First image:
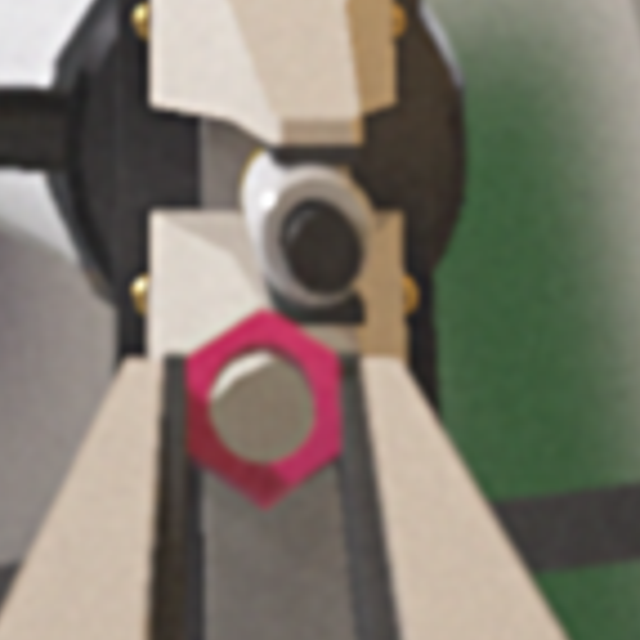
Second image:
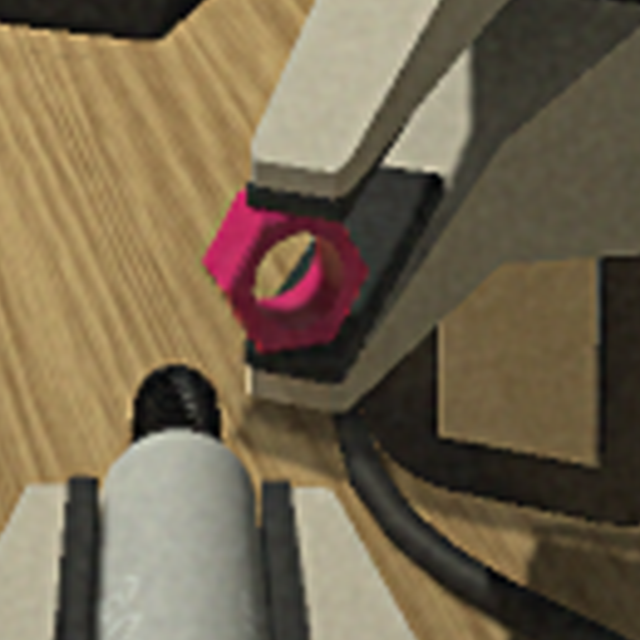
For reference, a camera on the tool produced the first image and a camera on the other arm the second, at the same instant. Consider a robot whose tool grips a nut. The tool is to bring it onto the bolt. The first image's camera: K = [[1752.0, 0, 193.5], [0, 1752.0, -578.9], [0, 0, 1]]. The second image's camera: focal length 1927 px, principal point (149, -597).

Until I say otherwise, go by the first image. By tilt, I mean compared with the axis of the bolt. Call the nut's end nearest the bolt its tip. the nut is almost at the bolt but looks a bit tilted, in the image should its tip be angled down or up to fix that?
its tip should be angled up.
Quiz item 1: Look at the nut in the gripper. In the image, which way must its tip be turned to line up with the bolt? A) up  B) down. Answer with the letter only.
A
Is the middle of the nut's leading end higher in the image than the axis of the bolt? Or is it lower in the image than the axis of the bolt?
lower
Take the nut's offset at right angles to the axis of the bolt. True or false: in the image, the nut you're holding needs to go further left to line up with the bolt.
False
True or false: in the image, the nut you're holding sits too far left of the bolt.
True
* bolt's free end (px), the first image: (324, 254)
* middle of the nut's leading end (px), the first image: (262, 413)
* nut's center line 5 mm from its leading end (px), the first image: (263, 401)
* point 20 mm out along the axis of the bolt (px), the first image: (345, 291)
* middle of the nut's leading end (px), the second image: (299, 282)
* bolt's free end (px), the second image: (176, 405)
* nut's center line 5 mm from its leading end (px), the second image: (273, 252)
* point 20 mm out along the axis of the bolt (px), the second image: (173, 272)
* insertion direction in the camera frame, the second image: [0.00, 0.00, -1.00]
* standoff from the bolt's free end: 8 mm
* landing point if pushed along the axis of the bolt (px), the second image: (307, 334)
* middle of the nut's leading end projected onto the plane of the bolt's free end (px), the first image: (259, 391)
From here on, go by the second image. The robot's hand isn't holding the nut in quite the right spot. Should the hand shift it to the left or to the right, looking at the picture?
It should shift it to the left.
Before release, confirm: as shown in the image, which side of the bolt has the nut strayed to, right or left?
Right
